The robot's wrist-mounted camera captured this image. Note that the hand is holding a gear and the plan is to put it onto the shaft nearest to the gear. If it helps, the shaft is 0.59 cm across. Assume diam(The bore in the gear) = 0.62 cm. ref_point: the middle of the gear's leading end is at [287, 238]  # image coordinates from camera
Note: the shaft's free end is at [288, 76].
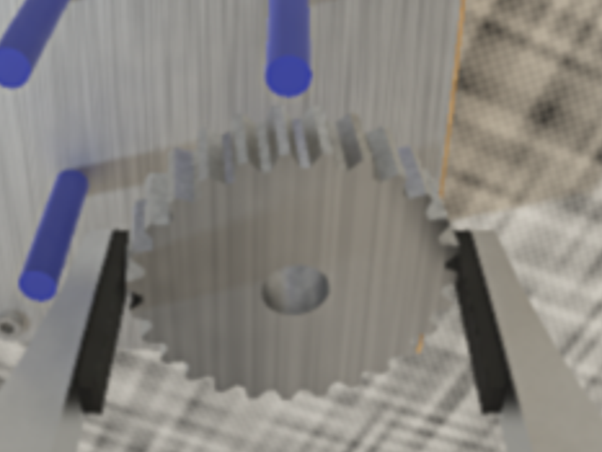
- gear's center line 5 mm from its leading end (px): [292, 272]
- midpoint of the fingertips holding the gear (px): [291, 246]
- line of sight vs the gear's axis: 40°
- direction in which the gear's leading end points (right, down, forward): [-0.10, -0.46, 0.88]
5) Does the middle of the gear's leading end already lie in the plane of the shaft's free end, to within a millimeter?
no
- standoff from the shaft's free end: 30.6 mm
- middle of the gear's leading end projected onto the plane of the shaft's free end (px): [288, 90]
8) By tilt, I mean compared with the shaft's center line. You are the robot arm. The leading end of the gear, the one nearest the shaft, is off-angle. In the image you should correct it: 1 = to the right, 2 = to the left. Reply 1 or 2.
1
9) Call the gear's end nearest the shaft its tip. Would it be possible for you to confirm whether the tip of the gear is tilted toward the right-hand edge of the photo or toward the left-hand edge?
It is tilted toward the left-hand edge.
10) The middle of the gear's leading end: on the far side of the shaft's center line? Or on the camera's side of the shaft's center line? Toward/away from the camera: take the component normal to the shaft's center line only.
far side
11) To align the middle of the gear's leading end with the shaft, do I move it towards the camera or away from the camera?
towards
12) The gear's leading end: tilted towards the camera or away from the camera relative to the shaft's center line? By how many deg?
3° towards
